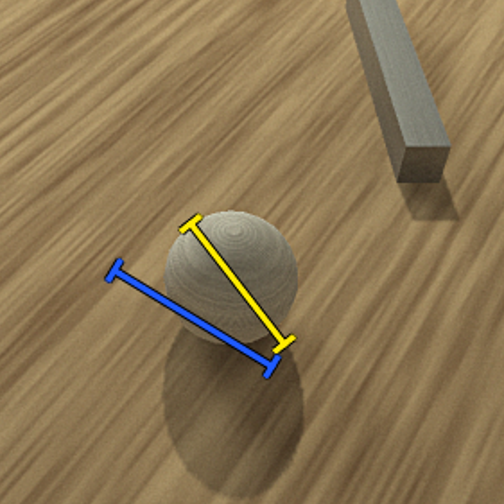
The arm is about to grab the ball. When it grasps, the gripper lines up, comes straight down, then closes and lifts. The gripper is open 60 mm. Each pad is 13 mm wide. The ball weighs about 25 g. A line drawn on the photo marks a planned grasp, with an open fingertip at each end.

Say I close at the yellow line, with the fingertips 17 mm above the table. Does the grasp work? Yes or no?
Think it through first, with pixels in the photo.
Open fingertips: (190, 223) and (284, 344)
Way in: clear.
The fingers overlap it by 25 mm from their tips.
Width at the pads: 42 mm
Once gripped, the pads press on it head-on.
Weight: about 25 g
Center of mass: (230, 278), 3 mm horizontally from the middle of where it's gripped
The pads can hold that.
Answer: Yes
